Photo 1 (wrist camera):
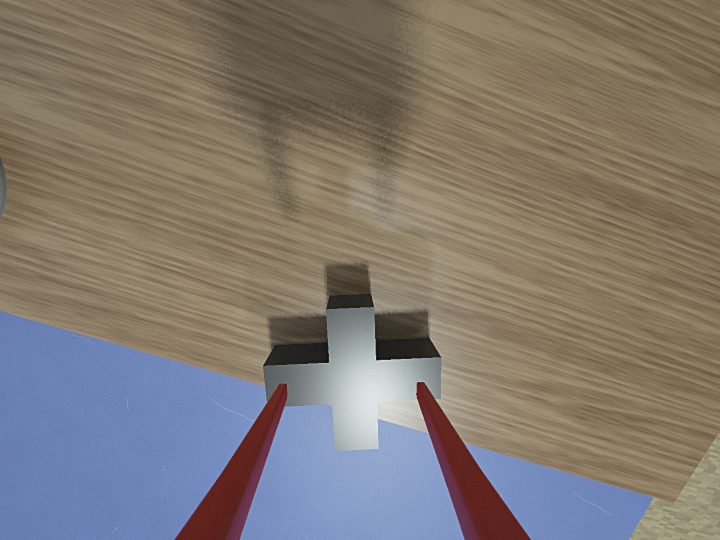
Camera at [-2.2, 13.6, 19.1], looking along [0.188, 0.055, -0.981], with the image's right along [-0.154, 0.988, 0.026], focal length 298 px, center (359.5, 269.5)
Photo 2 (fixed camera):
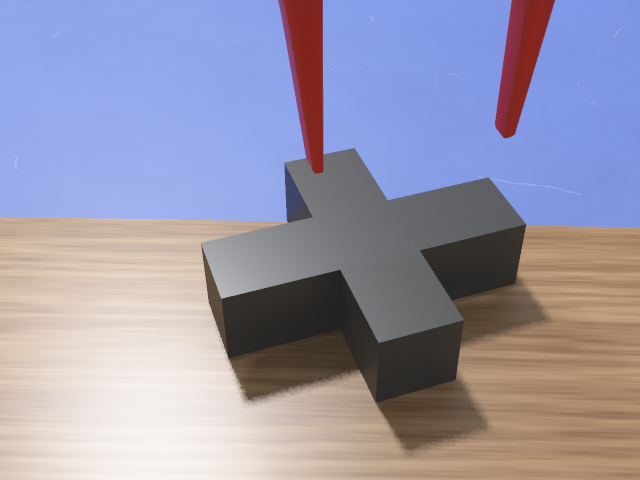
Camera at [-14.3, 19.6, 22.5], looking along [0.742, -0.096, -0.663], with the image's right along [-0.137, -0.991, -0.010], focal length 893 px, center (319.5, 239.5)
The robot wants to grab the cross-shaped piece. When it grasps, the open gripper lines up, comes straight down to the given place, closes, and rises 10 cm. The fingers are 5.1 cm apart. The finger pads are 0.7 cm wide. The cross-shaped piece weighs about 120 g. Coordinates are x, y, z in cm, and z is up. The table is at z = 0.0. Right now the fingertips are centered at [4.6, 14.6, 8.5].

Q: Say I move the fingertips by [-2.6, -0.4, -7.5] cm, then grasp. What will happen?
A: The fingers miss it, and close on air.

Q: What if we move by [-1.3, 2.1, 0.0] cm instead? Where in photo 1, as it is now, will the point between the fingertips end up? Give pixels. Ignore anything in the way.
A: [409, 366]

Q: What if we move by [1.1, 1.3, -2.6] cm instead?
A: [375, 381]

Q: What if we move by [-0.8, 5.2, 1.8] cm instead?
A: [506, 418]

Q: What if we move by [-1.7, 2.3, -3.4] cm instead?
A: [402, 324]
